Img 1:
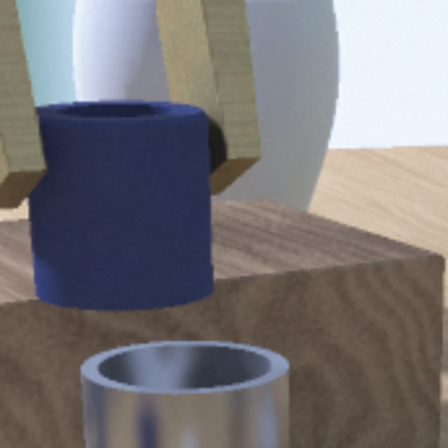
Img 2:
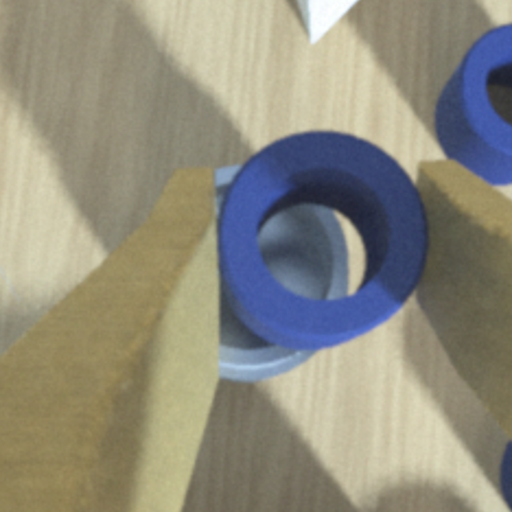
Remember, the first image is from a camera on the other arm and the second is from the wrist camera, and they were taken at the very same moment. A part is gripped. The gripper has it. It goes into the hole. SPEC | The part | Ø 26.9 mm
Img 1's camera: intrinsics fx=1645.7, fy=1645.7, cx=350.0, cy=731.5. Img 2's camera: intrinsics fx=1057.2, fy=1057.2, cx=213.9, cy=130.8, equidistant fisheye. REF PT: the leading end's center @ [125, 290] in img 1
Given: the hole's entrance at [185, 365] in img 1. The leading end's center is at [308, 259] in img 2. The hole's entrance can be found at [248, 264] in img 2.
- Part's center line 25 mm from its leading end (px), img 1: [115, 116]
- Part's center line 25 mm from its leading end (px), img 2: [323, 234]

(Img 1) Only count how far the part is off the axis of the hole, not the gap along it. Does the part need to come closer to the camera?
No.

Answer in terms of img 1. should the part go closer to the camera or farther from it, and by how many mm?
farther from the camera, 1.7 mm
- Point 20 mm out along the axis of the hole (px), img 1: [180, 234]
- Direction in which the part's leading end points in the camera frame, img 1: [0.00, 0.89, 0.46]
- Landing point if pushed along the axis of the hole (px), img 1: [129, 370]
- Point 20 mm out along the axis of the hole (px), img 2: [250, 246]
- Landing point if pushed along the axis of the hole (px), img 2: [303, 269]
